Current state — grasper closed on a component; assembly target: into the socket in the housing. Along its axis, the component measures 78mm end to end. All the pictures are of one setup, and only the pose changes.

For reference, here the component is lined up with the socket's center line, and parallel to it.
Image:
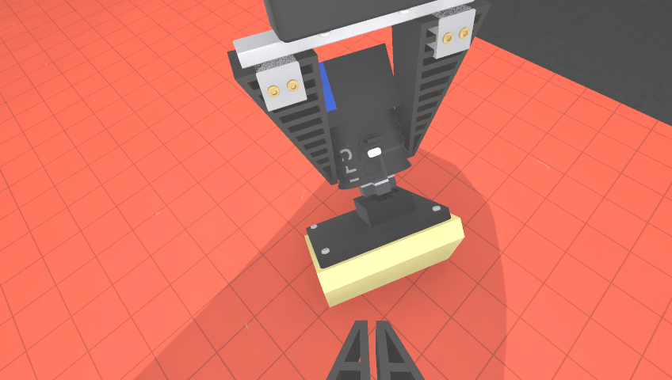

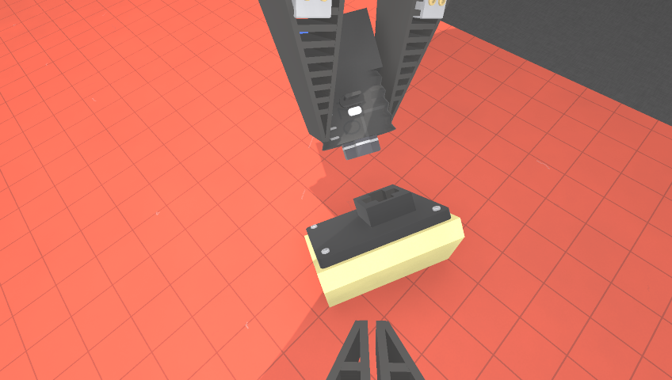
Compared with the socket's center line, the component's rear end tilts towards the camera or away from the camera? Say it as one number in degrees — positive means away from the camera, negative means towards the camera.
9
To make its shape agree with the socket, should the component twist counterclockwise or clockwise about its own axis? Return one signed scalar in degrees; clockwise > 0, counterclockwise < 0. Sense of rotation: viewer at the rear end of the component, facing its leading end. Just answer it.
-5
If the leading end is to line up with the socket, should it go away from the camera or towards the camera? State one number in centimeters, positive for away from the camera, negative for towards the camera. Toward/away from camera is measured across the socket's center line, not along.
-0.42
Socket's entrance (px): (380, 195)
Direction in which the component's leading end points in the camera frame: [0.28, 0.96, 0.08]

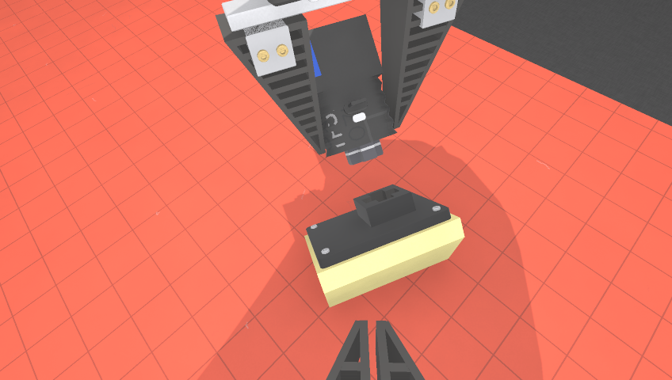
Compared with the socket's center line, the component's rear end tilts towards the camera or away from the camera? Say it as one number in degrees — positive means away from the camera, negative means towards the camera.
5
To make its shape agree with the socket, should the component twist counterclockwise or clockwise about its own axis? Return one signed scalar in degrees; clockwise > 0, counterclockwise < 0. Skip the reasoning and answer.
1
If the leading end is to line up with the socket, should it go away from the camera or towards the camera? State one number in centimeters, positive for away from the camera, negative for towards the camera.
-0.75
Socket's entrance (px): (380, 195)
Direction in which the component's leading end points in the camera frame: [0.32, 0.94, 0.14]

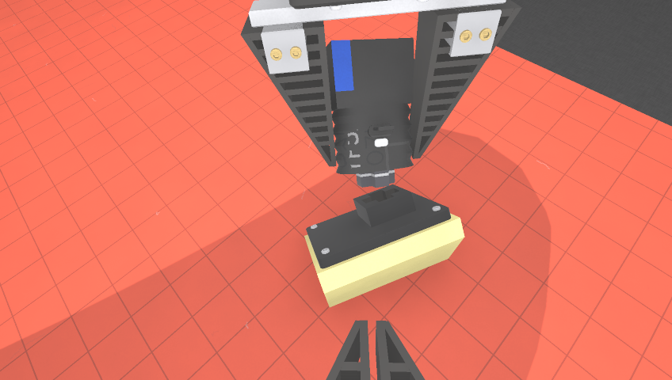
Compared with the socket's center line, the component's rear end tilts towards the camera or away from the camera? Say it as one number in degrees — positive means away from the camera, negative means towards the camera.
3
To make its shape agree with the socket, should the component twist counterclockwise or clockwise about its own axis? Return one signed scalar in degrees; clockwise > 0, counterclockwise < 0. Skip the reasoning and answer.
2
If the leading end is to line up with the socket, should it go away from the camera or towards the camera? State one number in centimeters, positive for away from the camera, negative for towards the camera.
0.24
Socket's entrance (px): (380, 195)
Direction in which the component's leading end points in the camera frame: [0.09, 0.98, 0.20]
